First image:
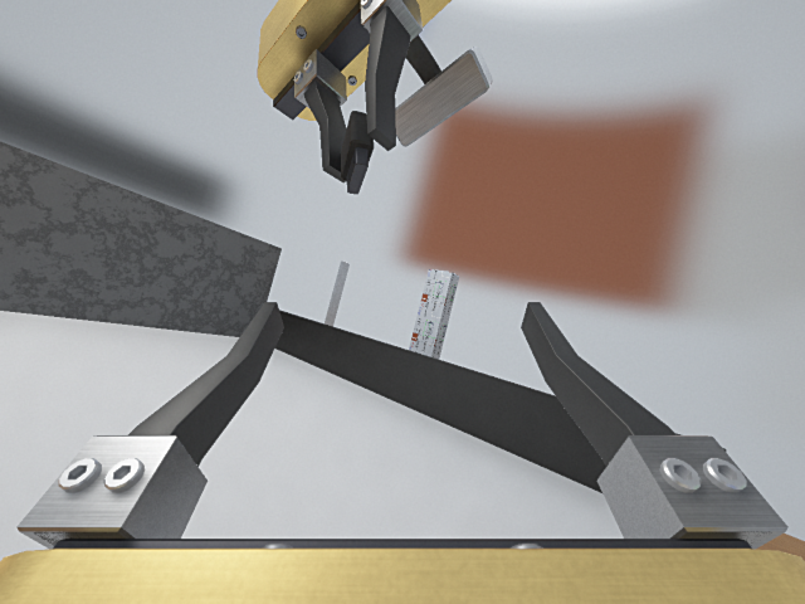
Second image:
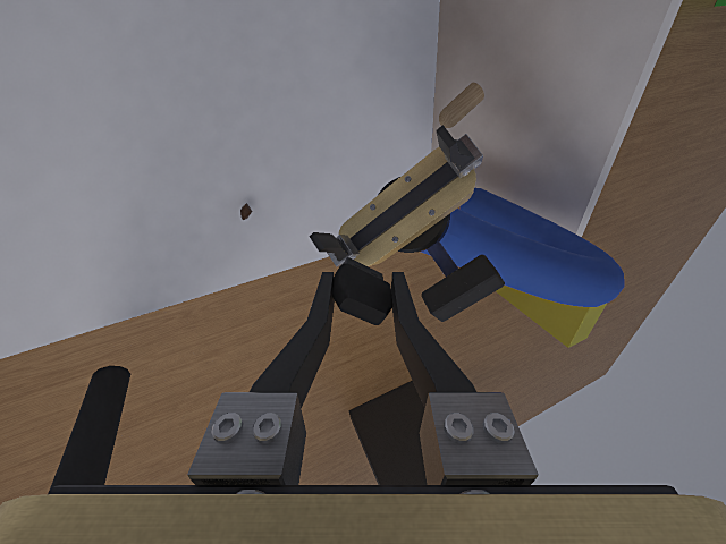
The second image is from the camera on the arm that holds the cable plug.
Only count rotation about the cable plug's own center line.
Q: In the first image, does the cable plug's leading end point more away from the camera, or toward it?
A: Toward
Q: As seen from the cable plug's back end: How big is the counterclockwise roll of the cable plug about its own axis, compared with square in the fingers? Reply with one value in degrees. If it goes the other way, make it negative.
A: -30.4
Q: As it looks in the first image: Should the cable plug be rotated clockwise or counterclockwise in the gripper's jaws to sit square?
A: Clockwise
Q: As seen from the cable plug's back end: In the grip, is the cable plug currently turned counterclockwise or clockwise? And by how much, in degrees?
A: 30.4° clockwise
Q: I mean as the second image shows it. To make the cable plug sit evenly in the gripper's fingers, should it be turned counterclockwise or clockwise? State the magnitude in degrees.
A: 30.4° counterclockwise
